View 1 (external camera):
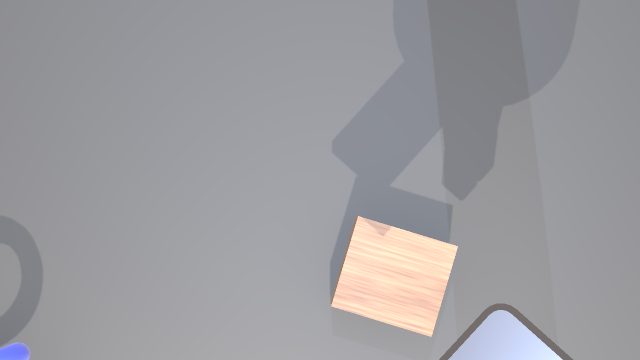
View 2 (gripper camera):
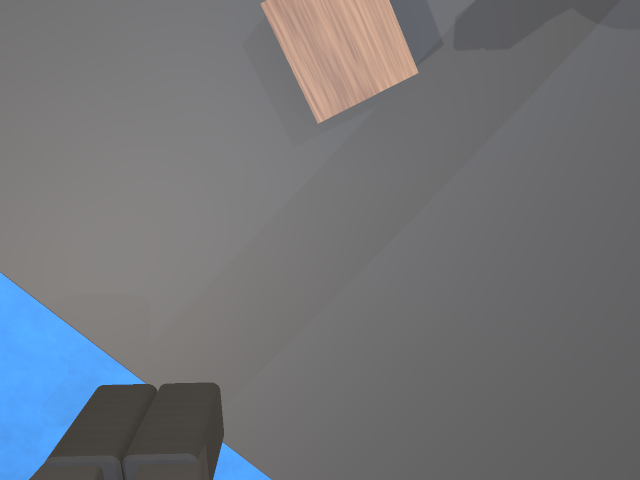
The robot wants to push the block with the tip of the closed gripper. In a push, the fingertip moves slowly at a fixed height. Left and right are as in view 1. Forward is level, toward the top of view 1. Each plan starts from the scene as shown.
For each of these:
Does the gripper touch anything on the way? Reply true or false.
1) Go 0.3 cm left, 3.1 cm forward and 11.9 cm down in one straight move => false
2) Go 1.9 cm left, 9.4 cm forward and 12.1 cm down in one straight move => false
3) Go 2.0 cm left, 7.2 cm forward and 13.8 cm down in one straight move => true
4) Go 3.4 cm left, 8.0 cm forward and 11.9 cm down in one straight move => false
